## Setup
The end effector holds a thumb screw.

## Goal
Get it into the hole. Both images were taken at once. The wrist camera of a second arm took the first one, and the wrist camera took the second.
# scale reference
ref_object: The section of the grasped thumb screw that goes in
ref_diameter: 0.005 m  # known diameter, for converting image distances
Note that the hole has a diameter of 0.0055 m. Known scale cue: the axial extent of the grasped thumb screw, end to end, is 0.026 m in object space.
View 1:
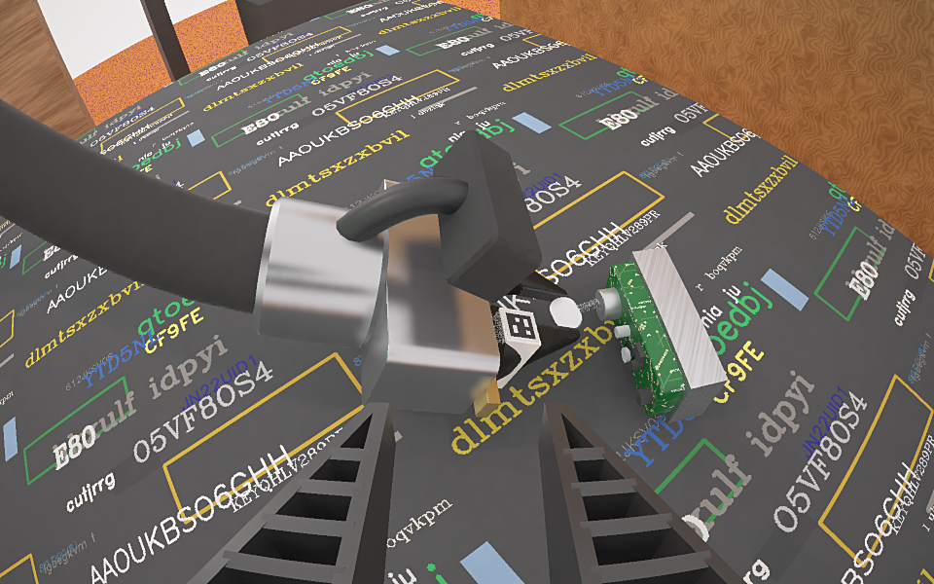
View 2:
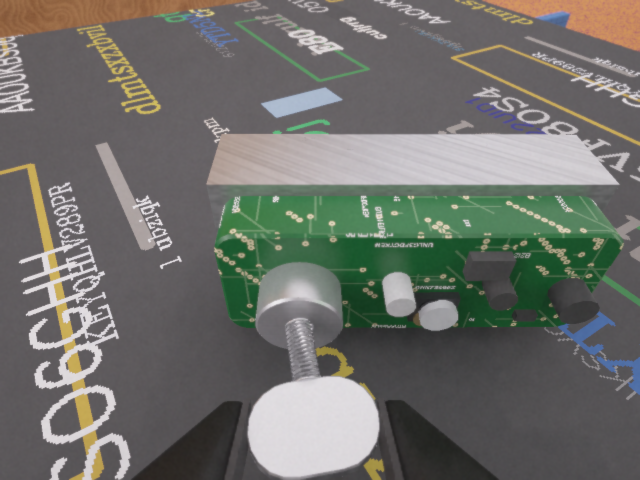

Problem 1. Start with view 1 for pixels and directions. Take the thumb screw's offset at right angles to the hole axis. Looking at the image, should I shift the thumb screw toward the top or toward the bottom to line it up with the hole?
Shift it toward the bottom of the image.
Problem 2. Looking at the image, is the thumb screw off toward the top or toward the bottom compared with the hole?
It's off toward the top of the image.
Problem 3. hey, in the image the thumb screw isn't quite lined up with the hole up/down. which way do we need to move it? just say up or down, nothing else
down
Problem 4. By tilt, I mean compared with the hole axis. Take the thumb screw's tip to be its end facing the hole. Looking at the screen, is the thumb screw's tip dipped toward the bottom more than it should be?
No
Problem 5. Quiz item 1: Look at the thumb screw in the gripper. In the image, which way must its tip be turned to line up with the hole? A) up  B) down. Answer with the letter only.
B
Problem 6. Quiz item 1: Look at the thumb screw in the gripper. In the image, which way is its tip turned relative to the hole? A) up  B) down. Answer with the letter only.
A
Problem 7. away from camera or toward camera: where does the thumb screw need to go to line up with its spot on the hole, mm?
away from camera, 2.2 mm
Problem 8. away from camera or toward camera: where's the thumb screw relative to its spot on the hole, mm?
toward camera, 2.2 mm
